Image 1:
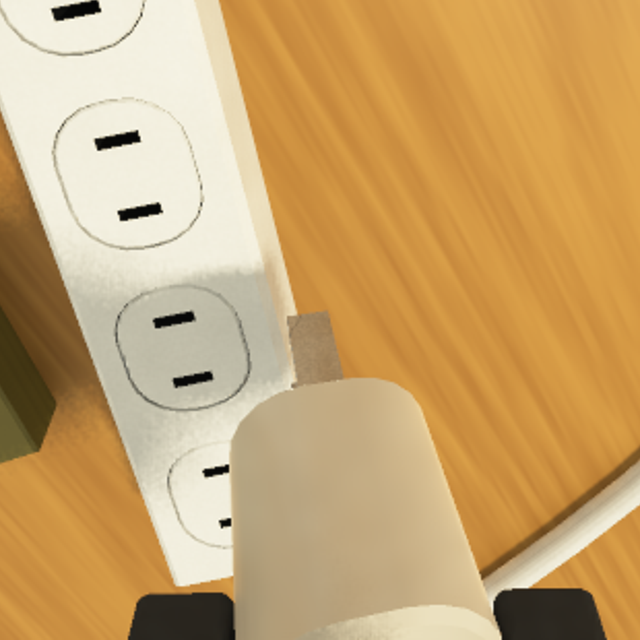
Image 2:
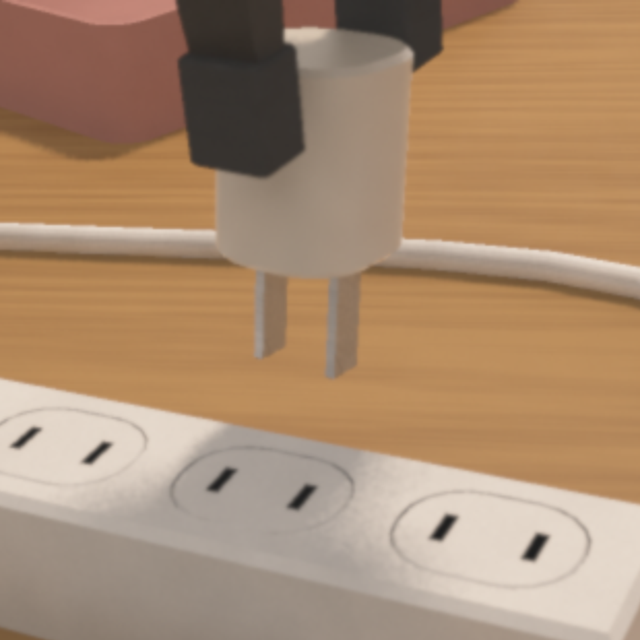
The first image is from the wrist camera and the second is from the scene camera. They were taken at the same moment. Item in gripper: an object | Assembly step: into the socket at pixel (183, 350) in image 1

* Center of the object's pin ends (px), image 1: (309, 349)
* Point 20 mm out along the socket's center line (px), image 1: (164, 454)
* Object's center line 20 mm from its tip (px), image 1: (330, 463)
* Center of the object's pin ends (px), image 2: (305, 363)
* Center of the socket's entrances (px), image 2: (261, 488)
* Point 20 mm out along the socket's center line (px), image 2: (254, 363)
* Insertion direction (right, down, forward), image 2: [0.08, 0.84, 0.53]
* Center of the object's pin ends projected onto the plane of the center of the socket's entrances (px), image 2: (307, 413)
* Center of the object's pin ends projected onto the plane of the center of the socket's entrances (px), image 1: (307, 310)
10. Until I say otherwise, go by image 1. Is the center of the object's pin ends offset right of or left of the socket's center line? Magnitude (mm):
Right, 20.2 mm
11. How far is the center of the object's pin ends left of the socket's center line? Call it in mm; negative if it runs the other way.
-20.2
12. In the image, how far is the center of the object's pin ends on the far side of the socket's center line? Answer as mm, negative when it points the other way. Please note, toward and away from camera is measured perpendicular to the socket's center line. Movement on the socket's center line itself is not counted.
-8.9
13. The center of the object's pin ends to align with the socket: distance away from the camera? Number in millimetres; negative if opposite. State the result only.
8.9
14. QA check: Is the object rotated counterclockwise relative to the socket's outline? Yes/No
No
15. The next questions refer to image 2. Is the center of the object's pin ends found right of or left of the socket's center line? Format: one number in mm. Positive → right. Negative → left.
7.3
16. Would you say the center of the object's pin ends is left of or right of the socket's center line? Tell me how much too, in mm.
Right, 7.3 mm
